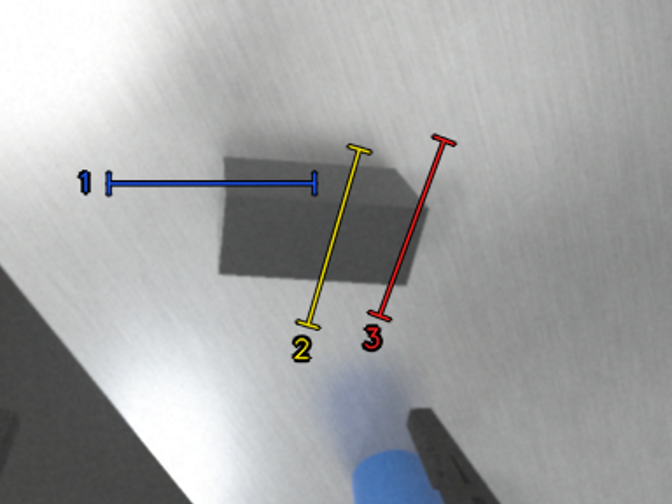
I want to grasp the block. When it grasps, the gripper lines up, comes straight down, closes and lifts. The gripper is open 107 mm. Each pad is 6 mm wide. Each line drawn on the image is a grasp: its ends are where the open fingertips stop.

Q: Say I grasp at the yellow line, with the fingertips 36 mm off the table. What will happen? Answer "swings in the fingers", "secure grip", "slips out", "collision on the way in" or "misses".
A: secure grip
